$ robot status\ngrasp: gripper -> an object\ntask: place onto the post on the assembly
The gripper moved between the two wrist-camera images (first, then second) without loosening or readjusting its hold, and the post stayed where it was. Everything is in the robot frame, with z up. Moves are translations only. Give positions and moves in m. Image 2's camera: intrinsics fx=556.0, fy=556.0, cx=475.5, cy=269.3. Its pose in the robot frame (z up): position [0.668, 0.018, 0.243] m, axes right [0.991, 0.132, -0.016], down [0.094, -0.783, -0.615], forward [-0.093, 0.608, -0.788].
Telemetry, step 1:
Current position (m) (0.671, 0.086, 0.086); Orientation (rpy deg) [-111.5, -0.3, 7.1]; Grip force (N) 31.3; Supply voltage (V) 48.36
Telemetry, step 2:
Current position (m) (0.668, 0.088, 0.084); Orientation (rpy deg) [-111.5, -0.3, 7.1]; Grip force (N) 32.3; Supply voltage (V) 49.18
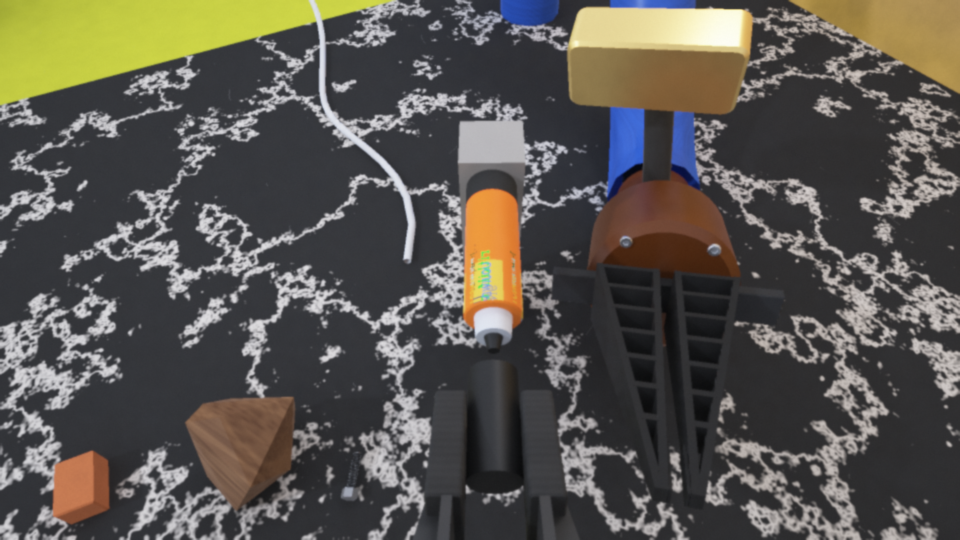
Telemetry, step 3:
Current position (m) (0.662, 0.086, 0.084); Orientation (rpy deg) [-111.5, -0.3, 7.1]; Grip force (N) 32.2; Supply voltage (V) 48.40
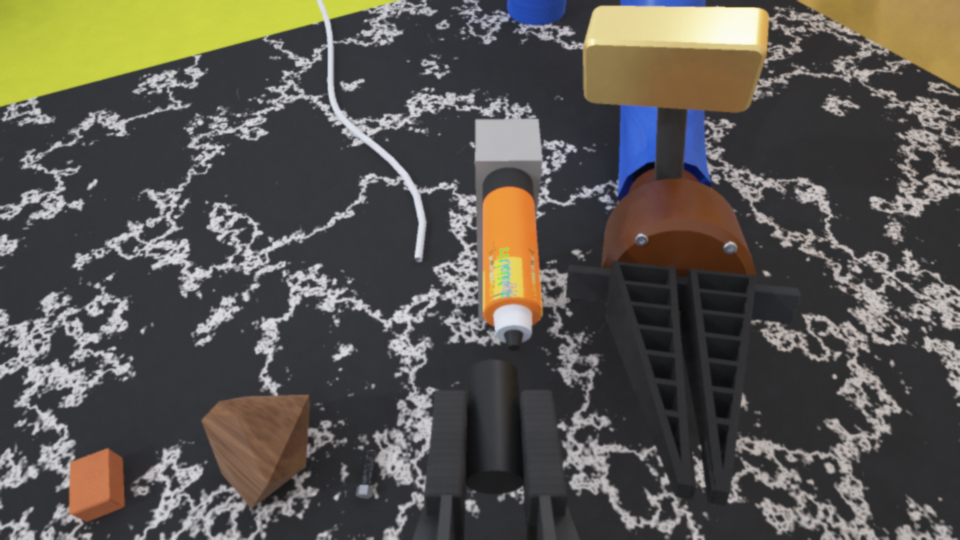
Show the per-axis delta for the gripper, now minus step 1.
(-0.009, 0.000, -0.002)
